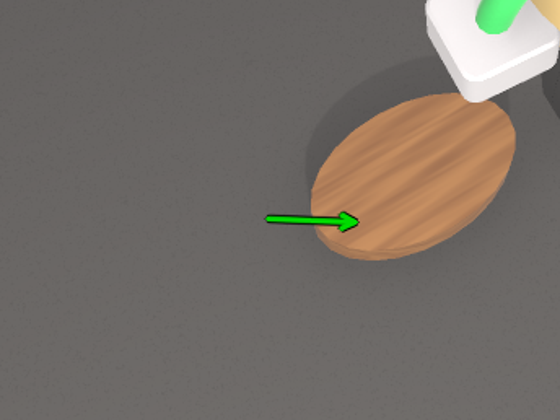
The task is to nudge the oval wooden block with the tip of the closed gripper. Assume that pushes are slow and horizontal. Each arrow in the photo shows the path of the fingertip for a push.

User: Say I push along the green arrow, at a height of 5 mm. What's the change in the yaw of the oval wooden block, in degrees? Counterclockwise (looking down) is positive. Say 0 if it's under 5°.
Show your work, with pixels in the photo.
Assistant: The push goes from (268, 218) to (354, 222).
In the photo, it goes mostly right.
The center of mass is at (413, 175).
The push's line passes below the center of mass.
Pushing right, below the center of mass, turns it counterclockwise.
Answer: 15
